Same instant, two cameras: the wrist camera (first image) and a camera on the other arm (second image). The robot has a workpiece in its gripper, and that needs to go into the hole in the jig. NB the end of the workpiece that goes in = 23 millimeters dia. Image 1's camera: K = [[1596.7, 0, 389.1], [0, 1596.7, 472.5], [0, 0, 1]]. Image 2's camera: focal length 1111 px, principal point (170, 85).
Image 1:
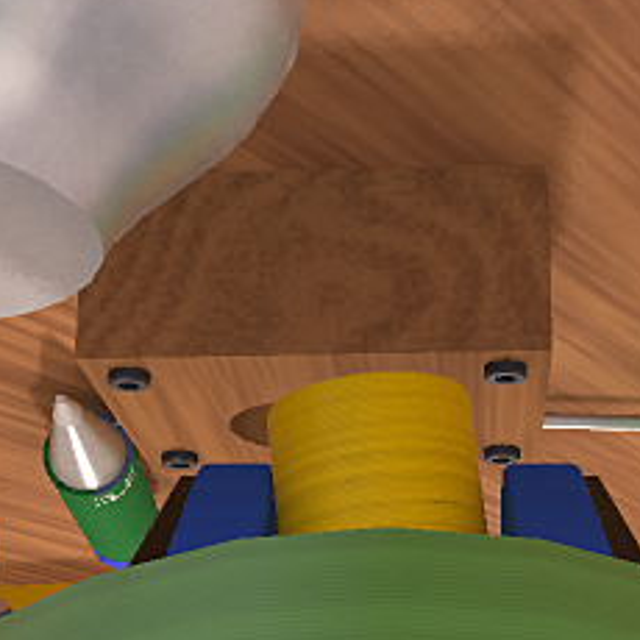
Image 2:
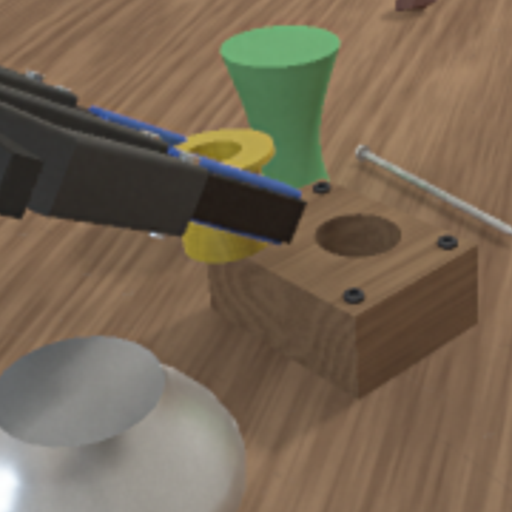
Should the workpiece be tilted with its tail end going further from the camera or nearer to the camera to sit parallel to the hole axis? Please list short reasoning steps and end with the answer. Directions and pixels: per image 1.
Leading end at (368, 410)
10 mm back along its center line: (378, 494)
If it were straight, that would be at (368, 495)
The difference has a component of 0.9 px nearer to the camera
At about 2.39 px/mm, that's 0.9 / 2.39 = 0.4 mm
Its tail end leans asin(0.4 / 10) = 2° that way, so its leading end points further from the camera
Answer: Further
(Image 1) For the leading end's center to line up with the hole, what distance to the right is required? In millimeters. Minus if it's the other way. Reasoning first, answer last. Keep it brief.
Leading end at (368, 410), hole at (314, 427)
Gap along the axis ≈ 9.7 mm
Pushed straight in, it lands at (368, 329)
Its miss has a component of 53.0 px to the right
Scale that way ≈ 7.98 px/mm
Offset = 53.0 / 7.98 = 6.6 mm
Answer: -6.6
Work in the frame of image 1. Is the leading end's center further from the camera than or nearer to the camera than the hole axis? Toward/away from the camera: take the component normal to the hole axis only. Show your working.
Image 1: leading end at (368, 410), hole at (314, 427)
Image 2: leading end at (228, 241), hole at (357, 234)
Let g be the gap along the axis, d the offset away from image 1's camera, and s the offset to the right in image 1
s ≈ 6.6 mm
In image 1 it looks -2.0 mm out along the axis: 0.95 g + 0.3 d = -2.0
In image 2 it looks -32.6 mm across the axis (right is positive): 0.77 d - 0.64 s = -32.6
Solving: g = 9.5 mm, d = -36.9 mm
Answer: Nearer
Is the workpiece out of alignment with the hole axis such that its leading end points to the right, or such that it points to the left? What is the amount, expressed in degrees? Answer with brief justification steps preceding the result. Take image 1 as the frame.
Leading end at (368, 410)
10 mm back along its center line: (378, 494)
If it were straight, that would be at (368, 495)
The difference has a component of 9.9 px to the right
At about 9.02 px/mm, that's 9.9 / 9.02 = 1.1 mm
Its tail end leans asin(1.1 / 10) = 6° that way, so its leading end points to the left
Answer: 6° left
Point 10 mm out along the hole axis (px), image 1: (313, 498)
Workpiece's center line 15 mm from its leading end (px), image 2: (218, 188)
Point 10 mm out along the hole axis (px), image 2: (356, 202)
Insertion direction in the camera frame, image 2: [0.10, 0.92, 0.37]
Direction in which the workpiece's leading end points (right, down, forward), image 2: [0.19, 0.94, 0.29]
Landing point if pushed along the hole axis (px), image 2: (231, 274)
